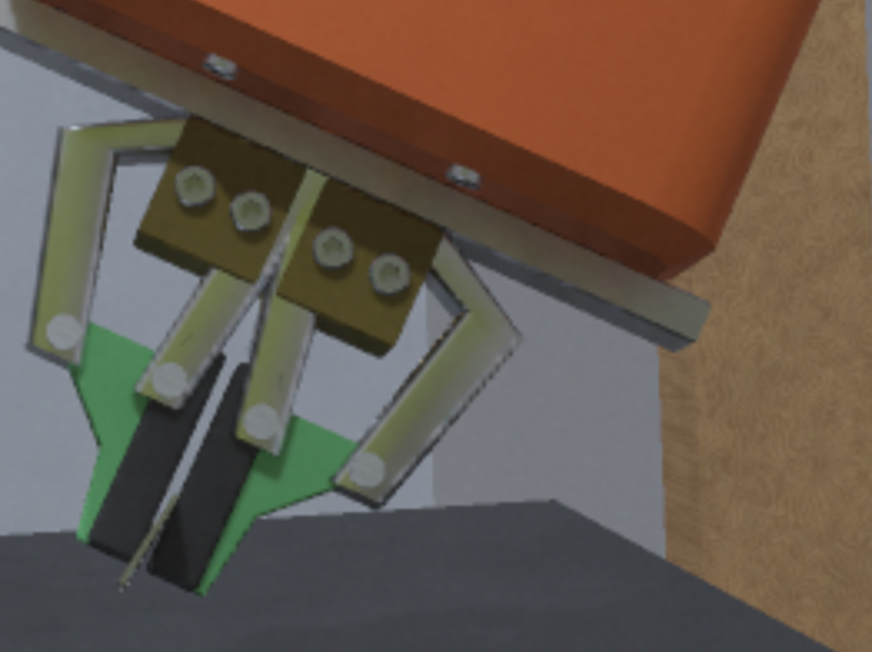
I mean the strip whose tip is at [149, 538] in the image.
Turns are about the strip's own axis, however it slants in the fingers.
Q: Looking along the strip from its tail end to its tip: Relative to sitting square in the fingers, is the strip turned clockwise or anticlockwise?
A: anticlockwise
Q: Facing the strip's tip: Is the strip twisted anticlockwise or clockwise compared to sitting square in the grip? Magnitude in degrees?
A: 7.9° clockwise
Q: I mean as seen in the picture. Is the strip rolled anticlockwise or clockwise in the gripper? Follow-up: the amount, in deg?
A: 7.9° clockwise
